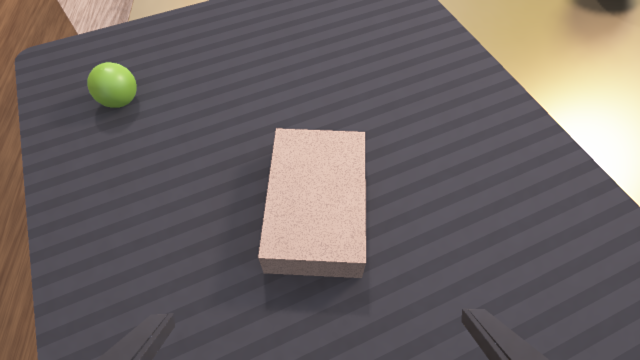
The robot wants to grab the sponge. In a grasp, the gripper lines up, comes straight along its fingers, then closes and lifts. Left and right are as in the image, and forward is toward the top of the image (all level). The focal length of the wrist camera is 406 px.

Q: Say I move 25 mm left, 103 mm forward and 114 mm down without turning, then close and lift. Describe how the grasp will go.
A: A finger hits the sponge on the way in.

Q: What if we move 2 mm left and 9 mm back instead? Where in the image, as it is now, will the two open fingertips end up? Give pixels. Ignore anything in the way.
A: (162, 351) and (460, 346)

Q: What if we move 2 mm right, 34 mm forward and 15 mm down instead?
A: (208, 236) and (437, 232)

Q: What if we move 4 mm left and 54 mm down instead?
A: (203, 349) and (413, 346)

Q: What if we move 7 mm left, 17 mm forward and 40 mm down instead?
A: (194, 300) and (407, 296)

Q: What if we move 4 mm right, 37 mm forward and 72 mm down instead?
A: (239, 278) and (413, 275)

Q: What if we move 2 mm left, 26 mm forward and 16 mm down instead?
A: (195, 258) and (430, 254)
